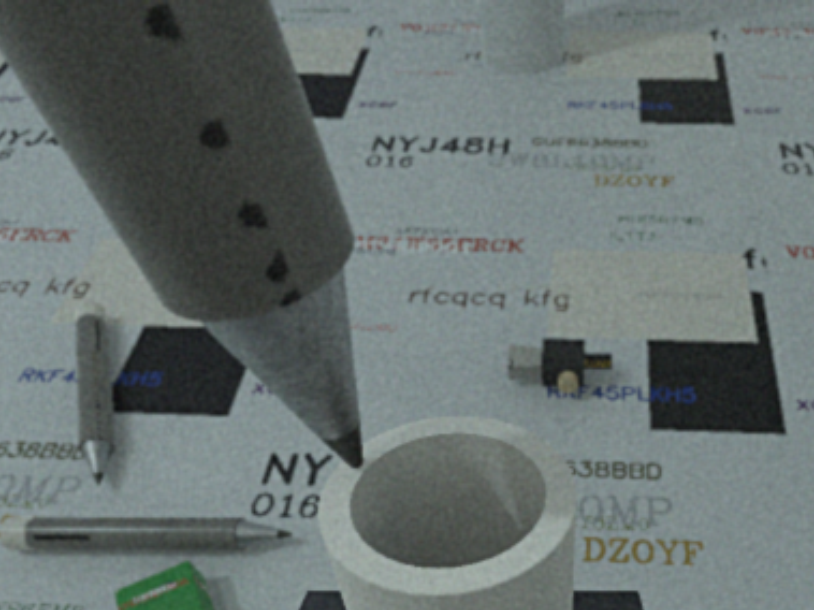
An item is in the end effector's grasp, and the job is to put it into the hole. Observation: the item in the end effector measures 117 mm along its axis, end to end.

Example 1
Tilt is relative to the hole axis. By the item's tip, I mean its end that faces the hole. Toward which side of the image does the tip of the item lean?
Right

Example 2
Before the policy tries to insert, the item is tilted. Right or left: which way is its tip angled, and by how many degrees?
Right, 8 degrees

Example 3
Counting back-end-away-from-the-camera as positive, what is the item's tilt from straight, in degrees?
-4 degrees

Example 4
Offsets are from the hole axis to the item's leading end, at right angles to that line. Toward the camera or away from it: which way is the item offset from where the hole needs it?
Away

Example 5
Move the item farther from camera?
No

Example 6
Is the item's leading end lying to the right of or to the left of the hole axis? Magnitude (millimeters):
Left, 7 mm

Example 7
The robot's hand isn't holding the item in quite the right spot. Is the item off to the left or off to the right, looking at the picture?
It's off to the left.
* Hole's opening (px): x=448, y=494
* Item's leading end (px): x=356, y=463
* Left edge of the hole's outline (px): x=349, y=512
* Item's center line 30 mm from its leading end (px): x=184, y=111
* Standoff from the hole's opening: 0 mm
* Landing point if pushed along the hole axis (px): x=357, y=465
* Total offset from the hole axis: 10 mm
